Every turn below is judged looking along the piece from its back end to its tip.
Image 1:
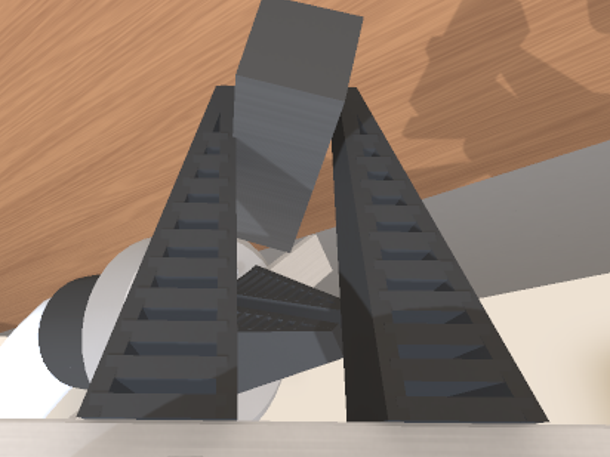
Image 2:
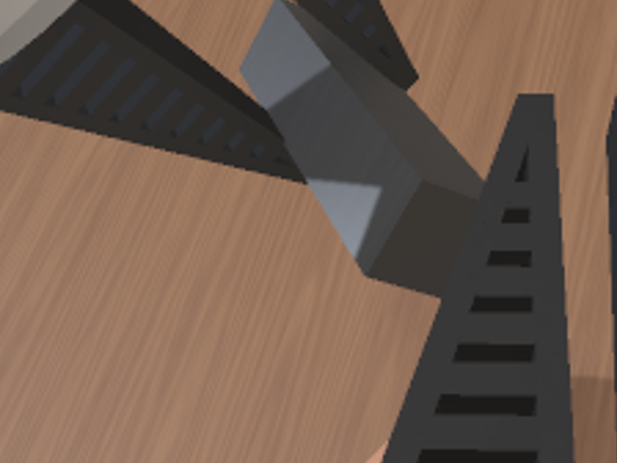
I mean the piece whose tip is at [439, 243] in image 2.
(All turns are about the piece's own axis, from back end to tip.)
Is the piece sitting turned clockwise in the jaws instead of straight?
yes
